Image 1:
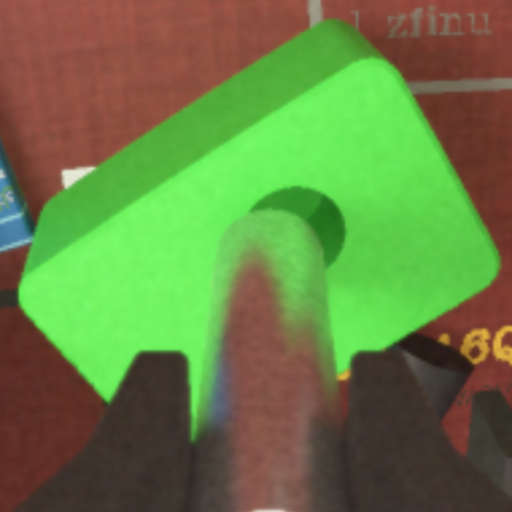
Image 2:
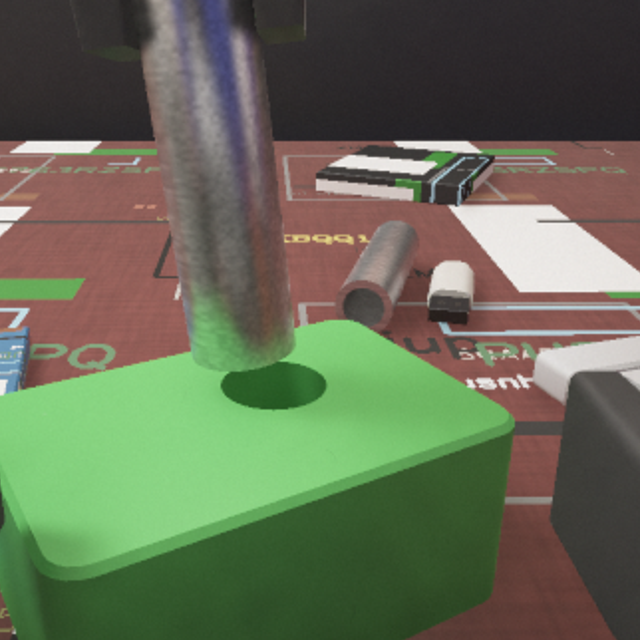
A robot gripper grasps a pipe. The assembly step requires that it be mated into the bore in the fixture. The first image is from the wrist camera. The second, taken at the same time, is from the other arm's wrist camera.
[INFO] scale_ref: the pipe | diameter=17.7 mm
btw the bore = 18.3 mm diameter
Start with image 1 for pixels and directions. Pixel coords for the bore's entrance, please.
[293, 235]

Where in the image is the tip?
[269, 258]

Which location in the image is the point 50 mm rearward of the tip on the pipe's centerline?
[269, 456]

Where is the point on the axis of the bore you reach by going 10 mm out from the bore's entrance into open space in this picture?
[302, 262]

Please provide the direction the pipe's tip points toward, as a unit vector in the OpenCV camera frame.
[0.00, -0.49, 0.87]

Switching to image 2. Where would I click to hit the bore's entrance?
[273, 384]

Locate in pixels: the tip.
[244, 348]

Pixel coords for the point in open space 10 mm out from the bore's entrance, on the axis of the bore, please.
[273, 330]

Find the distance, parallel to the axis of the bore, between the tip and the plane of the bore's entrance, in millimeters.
7.0 mm

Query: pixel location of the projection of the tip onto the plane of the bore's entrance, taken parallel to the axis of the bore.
[244, 385]

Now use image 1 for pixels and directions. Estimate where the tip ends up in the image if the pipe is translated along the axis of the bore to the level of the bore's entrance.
[264, 240]

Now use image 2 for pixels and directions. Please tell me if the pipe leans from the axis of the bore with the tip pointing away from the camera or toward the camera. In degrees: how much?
0°

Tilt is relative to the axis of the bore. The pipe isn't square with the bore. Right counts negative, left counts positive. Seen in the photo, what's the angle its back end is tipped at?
7°

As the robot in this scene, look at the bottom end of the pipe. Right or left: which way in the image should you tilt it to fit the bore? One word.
left

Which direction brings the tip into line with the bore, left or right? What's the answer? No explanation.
right

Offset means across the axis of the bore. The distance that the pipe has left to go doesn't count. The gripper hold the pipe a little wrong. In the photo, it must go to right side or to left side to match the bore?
Right side

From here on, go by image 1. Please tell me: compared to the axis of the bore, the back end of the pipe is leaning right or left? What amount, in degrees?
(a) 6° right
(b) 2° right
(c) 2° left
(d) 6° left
d

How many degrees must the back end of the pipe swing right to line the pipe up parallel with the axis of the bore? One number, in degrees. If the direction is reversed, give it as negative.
6
